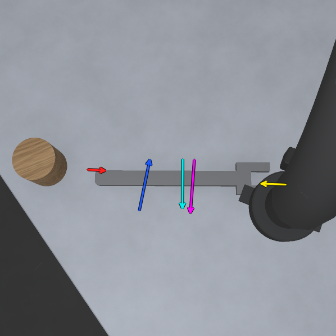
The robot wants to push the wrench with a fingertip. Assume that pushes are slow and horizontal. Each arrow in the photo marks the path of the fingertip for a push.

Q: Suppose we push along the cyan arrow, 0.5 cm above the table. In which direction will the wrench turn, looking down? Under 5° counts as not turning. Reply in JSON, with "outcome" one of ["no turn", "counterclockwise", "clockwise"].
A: {"outcome": "counterclockwise"}
